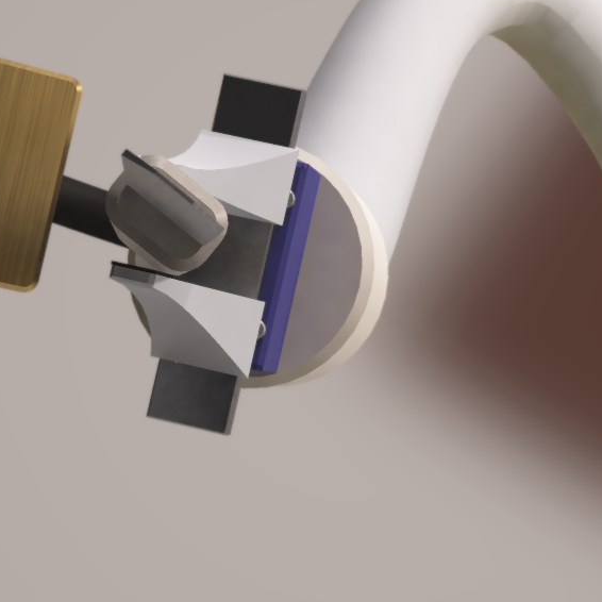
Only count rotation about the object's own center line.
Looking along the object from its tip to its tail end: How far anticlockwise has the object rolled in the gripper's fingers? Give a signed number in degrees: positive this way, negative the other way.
-26
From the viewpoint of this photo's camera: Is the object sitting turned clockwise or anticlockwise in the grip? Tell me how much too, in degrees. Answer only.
26° clockwise
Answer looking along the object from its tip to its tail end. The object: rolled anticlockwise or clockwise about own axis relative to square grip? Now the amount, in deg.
26° clockwise
